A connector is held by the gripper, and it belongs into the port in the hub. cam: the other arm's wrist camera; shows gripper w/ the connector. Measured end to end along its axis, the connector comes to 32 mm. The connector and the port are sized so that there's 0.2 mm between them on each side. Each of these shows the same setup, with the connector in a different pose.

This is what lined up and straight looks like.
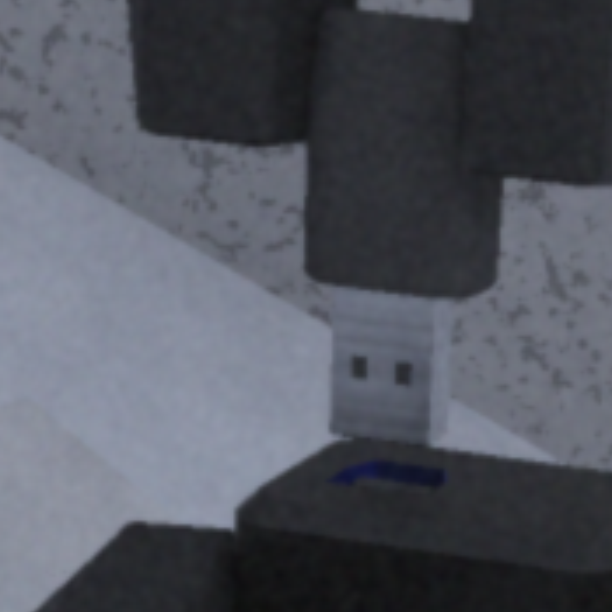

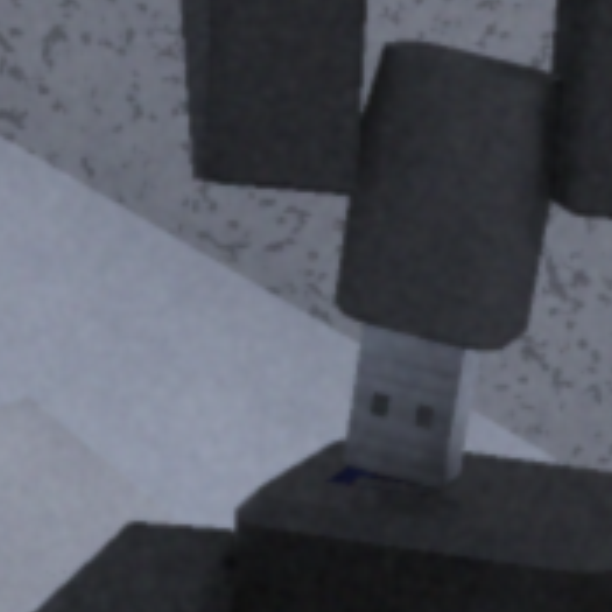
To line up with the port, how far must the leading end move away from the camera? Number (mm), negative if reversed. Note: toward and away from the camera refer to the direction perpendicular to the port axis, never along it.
1.8
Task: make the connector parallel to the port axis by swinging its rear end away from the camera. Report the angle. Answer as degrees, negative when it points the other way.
5
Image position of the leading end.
x=408, y=465
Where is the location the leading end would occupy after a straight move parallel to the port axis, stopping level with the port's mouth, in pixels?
x=407, y=483

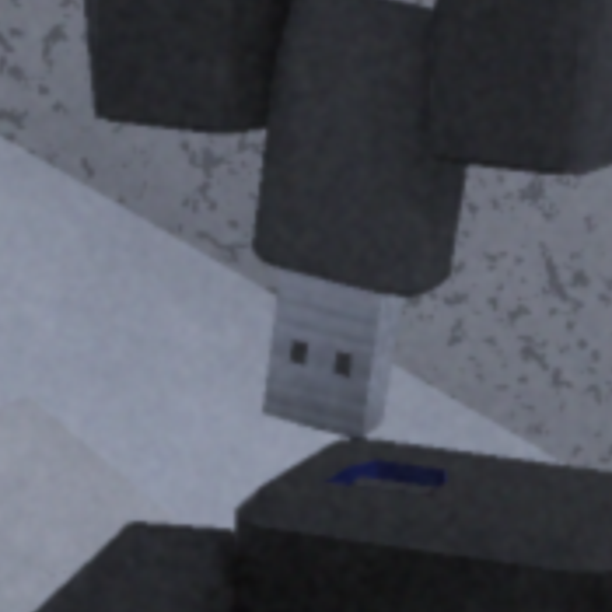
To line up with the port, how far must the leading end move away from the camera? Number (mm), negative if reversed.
0.4
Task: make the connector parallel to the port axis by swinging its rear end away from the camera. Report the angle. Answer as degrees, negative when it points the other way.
4
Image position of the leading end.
x=330, y=416
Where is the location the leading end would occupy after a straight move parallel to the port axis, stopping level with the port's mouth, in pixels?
x=328, y=475

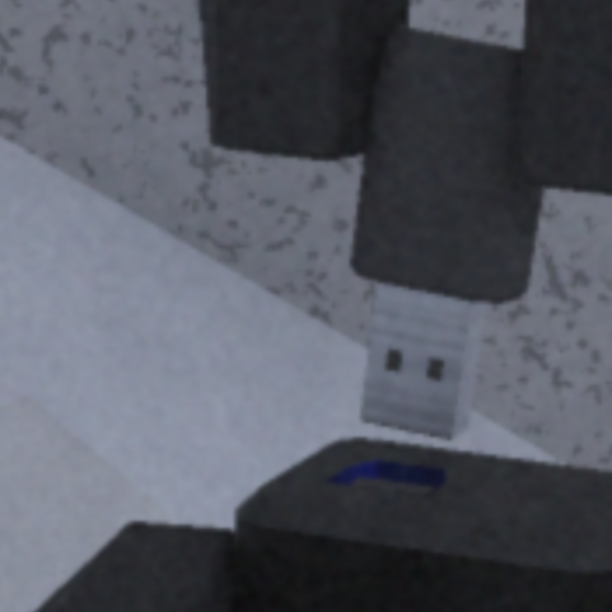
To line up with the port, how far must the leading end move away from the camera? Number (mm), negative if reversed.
-8.1
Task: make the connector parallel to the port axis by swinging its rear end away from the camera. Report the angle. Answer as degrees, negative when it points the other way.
-1
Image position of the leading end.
x=419, y=423
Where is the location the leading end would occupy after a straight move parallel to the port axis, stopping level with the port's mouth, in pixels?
x=418, y=449

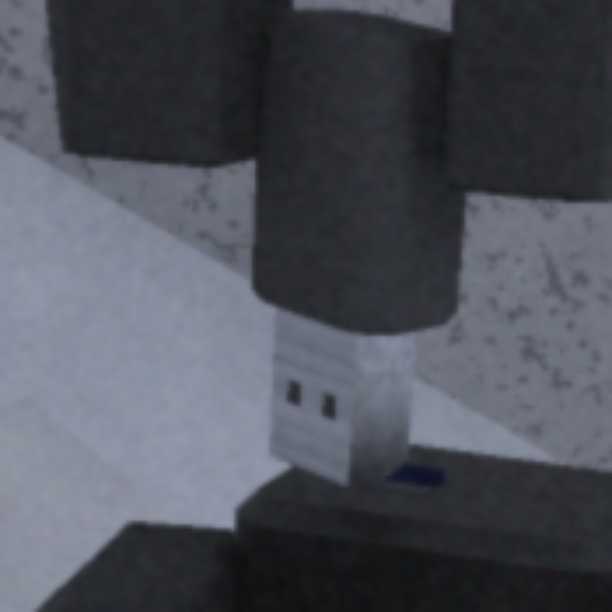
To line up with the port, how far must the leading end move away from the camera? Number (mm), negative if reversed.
8.2
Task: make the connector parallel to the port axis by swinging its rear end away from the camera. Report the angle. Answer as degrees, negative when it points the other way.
5
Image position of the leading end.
x=345, y=462
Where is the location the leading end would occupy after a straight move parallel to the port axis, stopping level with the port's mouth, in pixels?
x=343, y=506

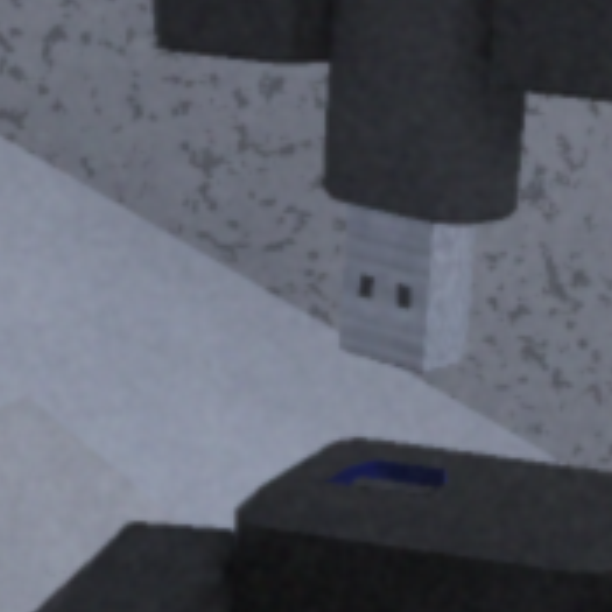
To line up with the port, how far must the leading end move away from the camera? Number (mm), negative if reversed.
-1.1
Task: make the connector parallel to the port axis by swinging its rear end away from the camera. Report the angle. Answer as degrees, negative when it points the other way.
3
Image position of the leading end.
x=409, y=354
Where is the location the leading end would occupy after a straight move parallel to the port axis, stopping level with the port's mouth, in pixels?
x=404, y=472

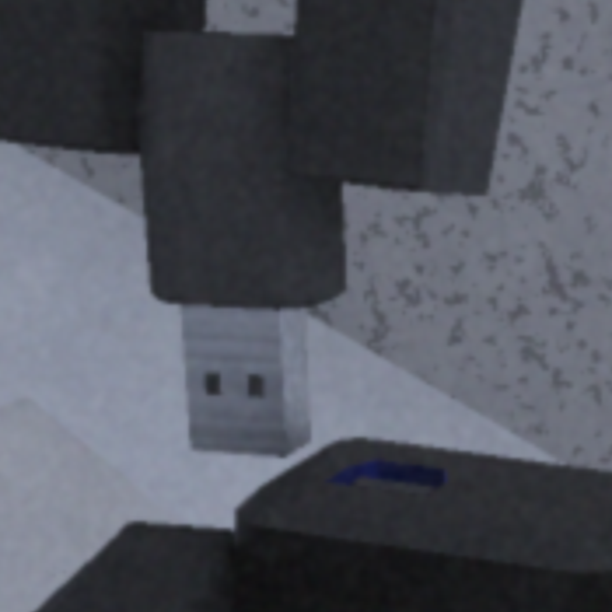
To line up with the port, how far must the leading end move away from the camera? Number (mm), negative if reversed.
-4.2
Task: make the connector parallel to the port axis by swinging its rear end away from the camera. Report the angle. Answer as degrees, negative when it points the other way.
-1
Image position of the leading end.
x=259, y=443
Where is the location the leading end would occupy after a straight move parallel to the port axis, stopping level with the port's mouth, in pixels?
x=259, y=458

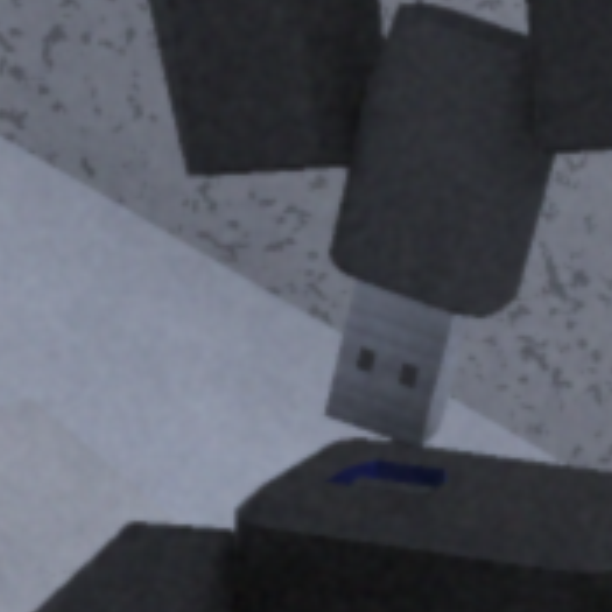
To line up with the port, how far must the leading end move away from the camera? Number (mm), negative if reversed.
-1.5
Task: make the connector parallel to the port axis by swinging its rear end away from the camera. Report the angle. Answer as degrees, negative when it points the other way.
8
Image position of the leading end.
x=388, y=420
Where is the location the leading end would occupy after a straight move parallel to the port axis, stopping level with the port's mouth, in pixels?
x=386, y=470
